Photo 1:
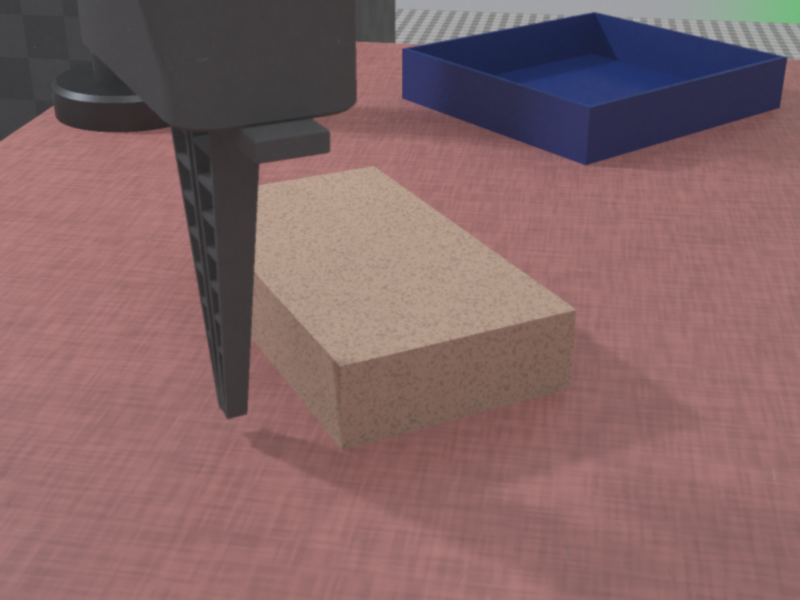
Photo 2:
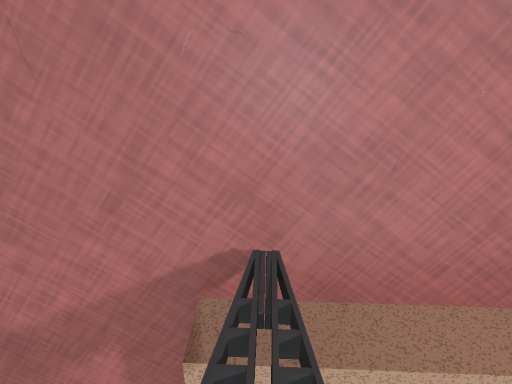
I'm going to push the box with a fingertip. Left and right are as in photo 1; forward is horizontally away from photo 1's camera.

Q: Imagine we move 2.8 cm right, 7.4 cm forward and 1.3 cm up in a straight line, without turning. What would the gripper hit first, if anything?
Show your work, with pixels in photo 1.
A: Path of the gripper's tip: [232, 410] to [332, 274]
Height above the table: 0.7 cm to 2.0 cm
After 3.1 cm, a finger hits the box at [287, 307].
Answer: The box
